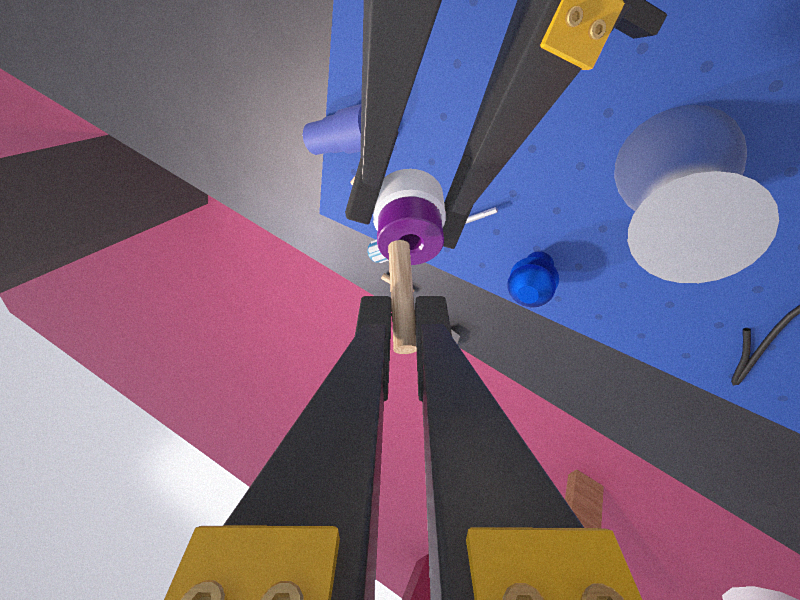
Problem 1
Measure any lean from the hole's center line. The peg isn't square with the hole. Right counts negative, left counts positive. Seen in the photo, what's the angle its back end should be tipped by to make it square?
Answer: 2°
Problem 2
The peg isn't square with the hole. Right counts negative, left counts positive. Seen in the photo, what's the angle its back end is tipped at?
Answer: -2°
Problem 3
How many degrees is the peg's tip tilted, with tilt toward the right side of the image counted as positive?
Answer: -2°
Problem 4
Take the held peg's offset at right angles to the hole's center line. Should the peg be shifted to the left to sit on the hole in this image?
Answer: No
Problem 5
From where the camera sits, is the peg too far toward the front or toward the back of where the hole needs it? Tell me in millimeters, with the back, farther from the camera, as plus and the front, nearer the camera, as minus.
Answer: -4.9 mm
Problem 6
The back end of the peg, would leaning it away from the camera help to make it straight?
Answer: No
